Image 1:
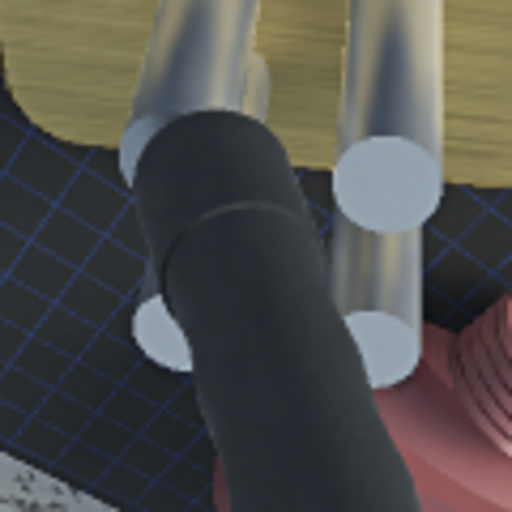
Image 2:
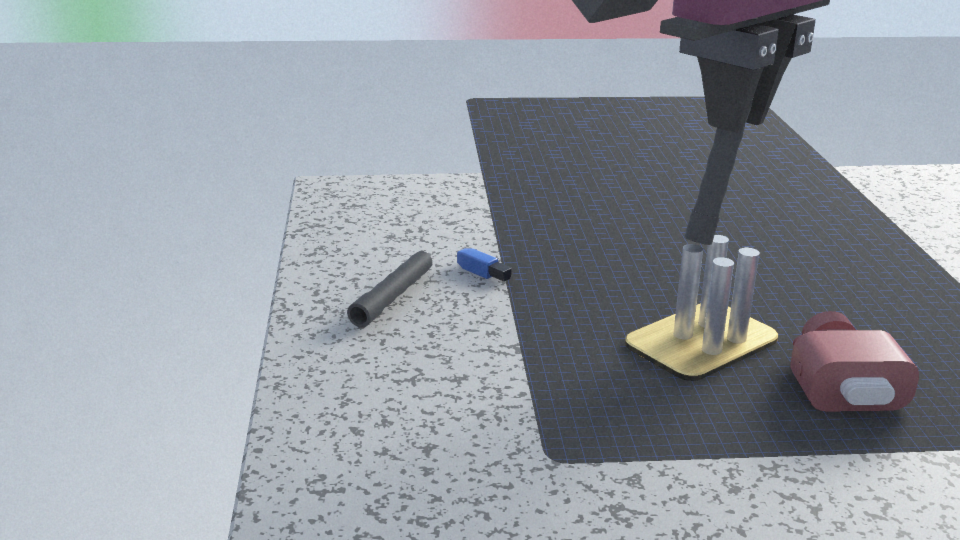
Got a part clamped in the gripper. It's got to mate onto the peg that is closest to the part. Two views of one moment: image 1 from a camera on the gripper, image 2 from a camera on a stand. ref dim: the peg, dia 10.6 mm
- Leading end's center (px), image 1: (212, 182)
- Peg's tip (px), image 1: (175, 164)
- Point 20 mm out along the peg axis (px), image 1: (145, 296)
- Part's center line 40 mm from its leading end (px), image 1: (313, 476)
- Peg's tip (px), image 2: (693, 248)
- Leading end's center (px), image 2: (698, 240)
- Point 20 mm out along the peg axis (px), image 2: (697, 213)
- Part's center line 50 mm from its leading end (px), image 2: (725, 148)
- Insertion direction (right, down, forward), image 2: [-0.02, 0.90, 0.44]
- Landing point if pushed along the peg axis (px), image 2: (697, 246)
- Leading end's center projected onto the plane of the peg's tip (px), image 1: (216, 163)
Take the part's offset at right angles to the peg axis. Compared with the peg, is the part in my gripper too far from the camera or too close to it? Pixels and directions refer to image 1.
It's too close to the camera.
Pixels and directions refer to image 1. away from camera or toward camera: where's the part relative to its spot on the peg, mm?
toward camera, 1 mm
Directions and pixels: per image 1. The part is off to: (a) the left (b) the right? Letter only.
b
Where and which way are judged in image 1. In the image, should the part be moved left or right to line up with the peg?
Left
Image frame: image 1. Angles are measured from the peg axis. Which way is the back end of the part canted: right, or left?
It's canted right.
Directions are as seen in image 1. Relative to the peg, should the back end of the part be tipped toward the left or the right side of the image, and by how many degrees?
Toward the left side, 16 degrees
